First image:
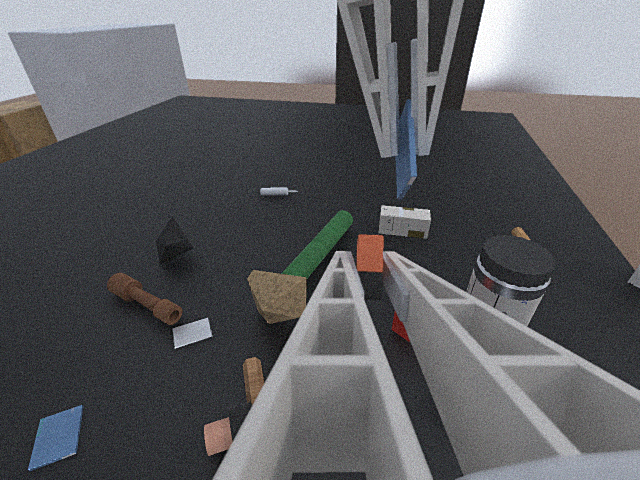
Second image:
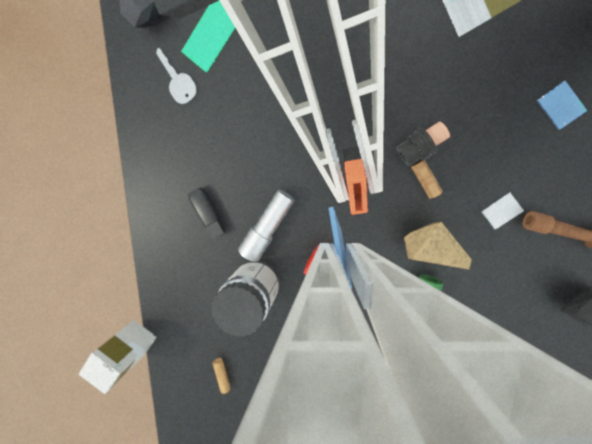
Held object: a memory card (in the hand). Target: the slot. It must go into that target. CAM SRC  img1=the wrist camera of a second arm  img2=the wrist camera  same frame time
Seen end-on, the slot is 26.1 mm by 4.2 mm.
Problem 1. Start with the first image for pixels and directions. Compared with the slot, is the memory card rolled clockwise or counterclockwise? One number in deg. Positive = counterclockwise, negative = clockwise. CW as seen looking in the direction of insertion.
4.1
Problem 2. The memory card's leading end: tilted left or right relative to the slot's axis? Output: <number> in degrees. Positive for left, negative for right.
-3.0
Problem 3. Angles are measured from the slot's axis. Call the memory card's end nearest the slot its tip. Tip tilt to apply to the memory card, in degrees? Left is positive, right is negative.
+3.0°
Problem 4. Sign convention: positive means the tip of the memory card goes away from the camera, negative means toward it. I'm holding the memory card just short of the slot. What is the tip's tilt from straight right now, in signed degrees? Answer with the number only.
-2.6
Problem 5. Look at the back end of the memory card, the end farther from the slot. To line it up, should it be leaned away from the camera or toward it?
Toward it
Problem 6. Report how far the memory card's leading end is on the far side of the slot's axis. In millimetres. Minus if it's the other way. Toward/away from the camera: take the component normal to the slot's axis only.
-10.7
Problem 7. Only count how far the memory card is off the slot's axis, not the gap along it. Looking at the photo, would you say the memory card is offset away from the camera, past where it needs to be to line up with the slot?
No
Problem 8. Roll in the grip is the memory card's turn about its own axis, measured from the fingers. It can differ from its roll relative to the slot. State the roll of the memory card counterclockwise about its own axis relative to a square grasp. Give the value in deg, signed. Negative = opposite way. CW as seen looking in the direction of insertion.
16.9
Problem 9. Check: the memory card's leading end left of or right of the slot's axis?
Right
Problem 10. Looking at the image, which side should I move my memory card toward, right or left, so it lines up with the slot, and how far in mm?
Left, 14.5 mm
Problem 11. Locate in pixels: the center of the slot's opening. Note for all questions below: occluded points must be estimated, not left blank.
(368, 241)
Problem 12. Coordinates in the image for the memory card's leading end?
(406, 189)
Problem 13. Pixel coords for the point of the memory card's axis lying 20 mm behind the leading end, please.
(404, 143)
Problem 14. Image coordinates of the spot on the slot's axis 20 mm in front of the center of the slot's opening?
(370, 196)
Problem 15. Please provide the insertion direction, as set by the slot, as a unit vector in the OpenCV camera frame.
[-0.06, 0.98, -0.19]
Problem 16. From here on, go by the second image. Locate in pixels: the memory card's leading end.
(335, 219)
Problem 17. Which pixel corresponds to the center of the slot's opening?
(358, 198)
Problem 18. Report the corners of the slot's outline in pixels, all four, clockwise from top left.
(353, 184), (361, 182), (363, 210), (355, 211)
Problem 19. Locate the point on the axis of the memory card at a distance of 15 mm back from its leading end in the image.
(340, 246)
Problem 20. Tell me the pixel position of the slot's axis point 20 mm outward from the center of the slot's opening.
(363, 229)
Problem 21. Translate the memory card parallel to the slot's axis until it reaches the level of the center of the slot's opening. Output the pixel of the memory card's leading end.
(331, 188)
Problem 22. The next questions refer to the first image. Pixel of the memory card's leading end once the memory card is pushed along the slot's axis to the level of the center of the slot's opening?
(405, 238)
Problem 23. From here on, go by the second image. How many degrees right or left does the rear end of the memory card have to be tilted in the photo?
2.7° left.
